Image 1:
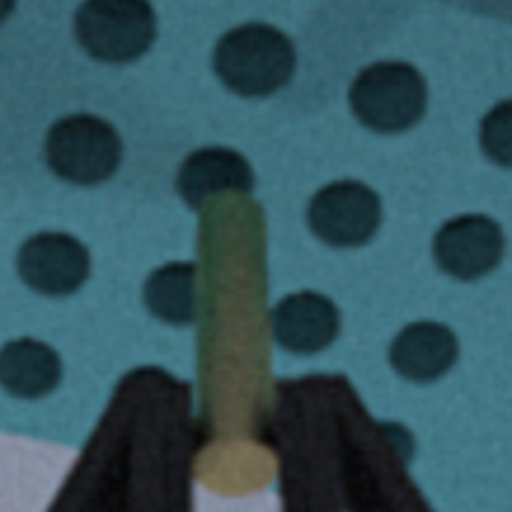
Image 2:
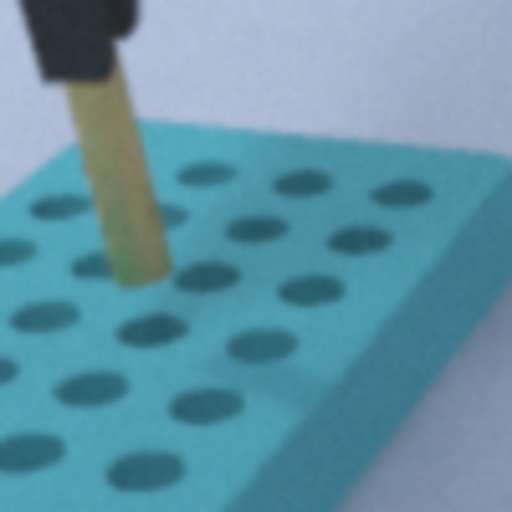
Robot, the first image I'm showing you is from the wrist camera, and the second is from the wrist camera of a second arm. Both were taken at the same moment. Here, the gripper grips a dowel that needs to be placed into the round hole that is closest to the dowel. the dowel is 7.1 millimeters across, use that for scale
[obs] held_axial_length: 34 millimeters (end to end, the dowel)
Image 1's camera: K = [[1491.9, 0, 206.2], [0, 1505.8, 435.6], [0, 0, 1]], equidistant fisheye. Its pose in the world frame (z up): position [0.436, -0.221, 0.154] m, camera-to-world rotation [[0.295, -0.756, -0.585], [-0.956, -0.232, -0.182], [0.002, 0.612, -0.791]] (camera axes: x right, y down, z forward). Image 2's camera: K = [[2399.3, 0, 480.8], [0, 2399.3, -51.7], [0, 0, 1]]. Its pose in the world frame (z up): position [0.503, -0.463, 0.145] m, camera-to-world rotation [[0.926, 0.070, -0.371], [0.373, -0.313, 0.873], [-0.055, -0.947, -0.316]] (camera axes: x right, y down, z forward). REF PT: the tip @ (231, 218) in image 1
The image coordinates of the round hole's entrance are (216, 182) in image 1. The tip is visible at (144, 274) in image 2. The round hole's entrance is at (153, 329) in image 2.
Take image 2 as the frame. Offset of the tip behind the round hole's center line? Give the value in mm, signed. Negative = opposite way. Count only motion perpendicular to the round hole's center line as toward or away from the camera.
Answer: -1.5
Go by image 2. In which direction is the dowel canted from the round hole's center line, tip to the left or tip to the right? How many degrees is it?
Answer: Right, 7°
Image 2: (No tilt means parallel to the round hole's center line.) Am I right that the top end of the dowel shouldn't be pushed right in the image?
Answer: No
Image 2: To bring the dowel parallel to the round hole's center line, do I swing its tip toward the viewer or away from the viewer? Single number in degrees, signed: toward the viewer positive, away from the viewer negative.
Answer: -2
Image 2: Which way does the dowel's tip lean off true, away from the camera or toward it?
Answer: Toward
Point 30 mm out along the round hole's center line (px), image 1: (218, 344)
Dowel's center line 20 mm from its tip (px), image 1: (233, 353)
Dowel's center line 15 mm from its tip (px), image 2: (114, 157)
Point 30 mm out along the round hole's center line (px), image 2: (127, 92)
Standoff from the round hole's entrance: 7.8 mm
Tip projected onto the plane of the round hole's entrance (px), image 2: (151, 335)
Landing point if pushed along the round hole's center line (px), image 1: (230, 181)
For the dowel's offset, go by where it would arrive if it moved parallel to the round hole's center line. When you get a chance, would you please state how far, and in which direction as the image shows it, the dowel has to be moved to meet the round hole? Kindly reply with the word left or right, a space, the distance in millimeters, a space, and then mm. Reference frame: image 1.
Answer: left 1.5 mm
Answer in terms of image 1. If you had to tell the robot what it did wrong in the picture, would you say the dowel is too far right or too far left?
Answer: I'd say it's too far right.
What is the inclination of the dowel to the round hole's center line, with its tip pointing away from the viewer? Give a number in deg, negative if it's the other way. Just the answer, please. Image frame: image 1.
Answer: -8
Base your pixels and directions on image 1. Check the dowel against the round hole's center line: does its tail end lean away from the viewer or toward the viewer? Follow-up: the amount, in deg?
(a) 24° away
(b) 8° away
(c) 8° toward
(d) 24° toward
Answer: b
